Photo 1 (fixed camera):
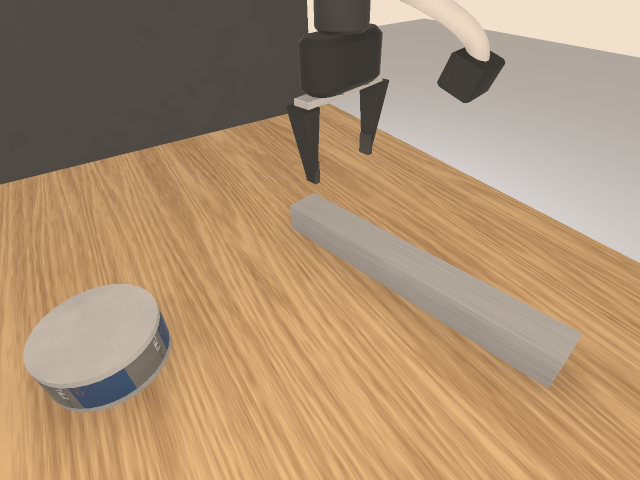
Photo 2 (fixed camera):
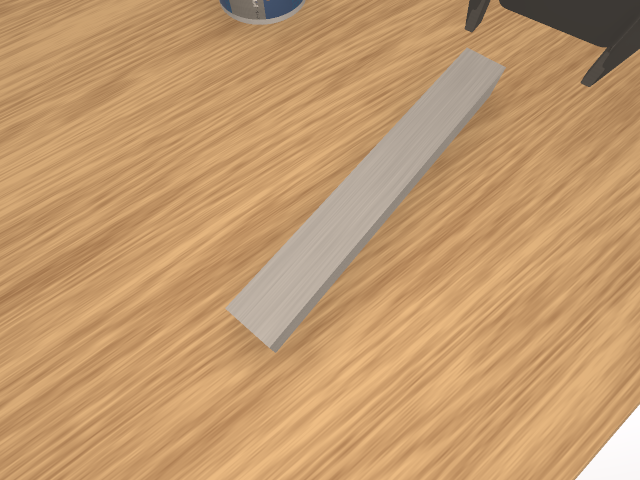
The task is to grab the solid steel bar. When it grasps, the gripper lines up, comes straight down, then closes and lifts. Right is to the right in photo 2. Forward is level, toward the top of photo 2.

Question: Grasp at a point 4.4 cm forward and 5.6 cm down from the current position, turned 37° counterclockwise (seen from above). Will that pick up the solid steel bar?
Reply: No
